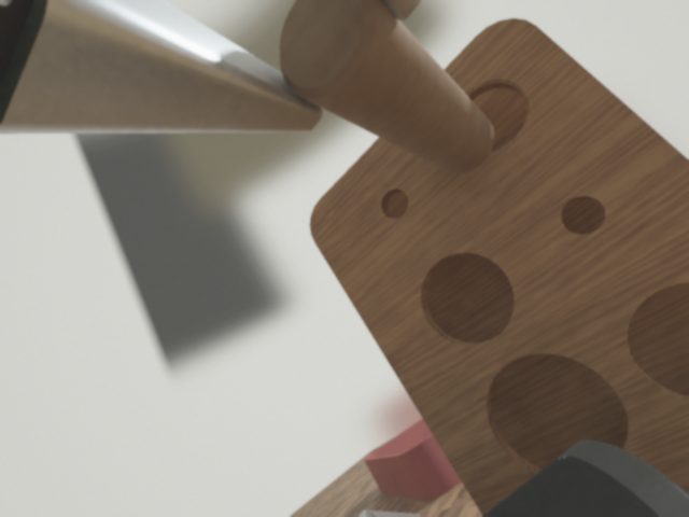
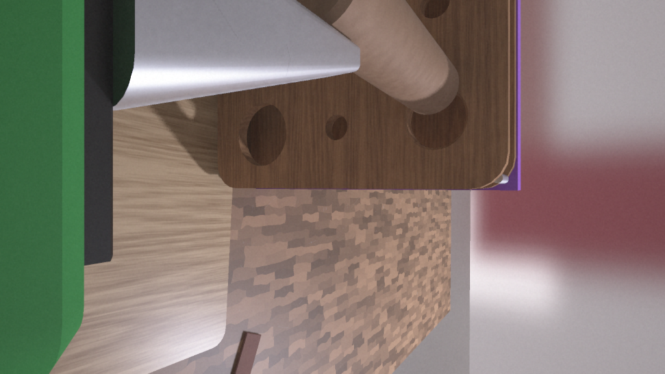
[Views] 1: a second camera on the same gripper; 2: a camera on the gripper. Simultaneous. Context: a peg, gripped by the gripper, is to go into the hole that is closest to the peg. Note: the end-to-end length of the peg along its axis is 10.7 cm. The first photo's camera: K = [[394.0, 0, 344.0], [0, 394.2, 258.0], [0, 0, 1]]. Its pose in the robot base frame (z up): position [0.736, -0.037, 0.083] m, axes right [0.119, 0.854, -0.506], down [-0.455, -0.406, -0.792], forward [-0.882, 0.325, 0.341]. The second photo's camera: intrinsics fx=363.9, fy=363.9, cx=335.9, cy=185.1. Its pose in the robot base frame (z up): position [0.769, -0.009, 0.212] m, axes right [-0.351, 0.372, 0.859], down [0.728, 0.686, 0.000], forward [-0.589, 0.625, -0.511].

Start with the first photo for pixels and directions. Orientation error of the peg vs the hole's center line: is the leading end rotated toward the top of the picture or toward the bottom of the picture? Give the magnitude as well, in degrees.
Up, 1 deg
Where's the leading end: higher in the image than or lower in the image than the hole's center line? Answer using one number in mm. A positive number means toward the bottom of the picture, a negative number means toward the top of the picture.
11
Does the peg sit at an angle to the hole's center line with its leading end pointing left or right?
Right
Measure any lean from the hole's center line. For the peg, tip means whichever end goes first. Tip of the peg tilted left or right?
Right
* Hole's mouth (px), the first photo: (489, 116)
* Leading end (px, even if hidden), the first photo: (462, 143)
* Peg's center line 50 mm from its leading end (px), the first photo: (418, 109)
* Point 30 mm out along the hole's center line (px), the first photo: (471, 91)
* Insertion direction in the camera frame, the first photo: [0.54, 0.02, 0.84]
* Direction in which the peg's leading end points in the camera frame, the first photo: [0.56, 0.00, 0.83]
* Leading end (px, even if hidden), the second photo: (430, 87)
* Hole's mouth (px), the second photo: (434, 118)
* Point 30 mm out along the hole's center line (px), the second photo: (415, 107)
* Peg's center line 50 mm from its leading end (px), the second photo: (393, 53)
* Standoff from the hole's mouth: 2 mm
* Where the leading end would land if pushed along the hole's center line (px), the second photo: (431, 88)
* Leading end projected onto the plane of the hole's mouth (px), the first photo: (463, 144)
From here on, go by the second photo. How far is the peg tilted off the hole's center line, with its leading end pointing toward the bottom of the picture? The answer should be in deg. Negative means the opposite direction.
2
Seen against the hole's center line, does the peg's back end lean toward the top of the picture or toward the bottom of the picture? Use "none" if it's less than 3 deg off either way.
none
